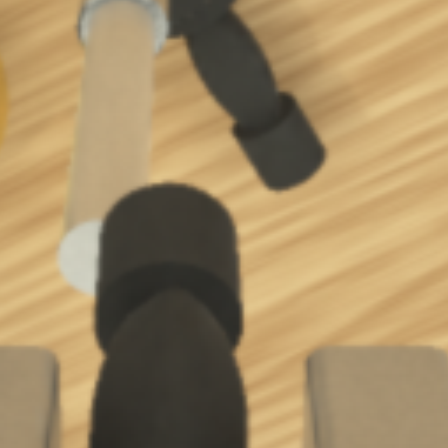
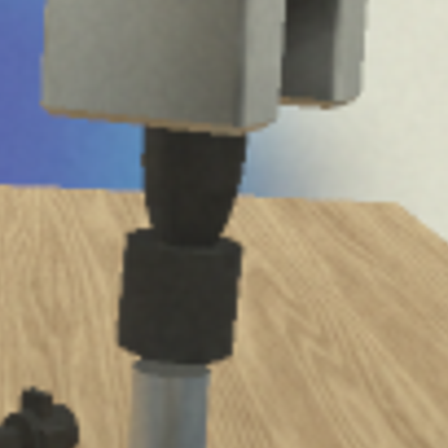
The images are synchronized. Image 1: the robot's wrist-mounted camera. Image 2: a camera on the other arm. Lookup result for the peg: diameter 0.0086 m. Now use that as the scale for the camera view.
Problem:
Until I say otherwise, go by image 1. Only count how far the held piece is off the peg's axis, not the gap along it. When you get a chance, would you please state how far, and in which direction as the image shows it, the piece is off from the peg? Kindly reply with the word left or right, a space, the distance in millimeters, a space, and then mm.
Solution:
right 6.3 mm
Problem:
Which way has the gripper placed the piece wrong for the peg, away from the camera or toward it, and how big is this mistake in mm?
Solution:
Toward the camera, 2.7 mm.
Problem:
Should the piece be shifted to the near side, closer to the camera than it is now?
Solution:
No
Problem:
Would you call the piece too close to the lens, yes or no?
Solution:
Yes
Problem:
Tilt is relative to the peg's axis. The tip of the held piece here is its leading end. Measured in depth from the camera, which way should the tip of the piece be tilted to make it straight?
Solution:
Away from the camera
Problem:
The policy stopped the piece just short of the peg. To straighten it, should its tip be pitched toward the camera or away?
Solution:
Its tip should be pitched away from the camera.
